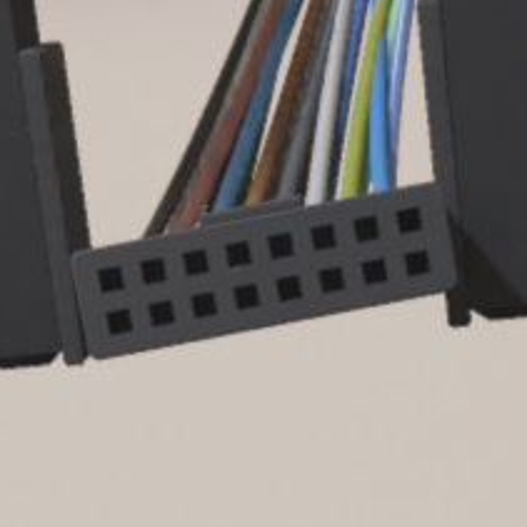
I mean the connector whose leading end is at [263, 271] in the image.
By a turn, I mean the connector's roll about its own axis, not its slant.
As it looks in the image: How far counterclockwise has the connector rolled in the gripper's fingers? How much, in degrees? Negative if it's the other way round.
5

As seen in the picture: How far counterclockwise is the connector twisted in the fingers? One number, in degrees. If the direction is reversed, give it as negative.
5

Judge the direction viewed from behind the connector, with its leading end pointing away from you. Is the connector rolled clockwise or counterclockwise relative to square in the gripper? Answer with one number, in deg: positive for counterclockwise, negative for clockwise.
-5

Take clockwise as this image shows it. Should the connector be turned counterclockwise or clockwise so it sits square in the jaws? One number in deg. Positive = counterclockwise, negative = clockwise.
-5
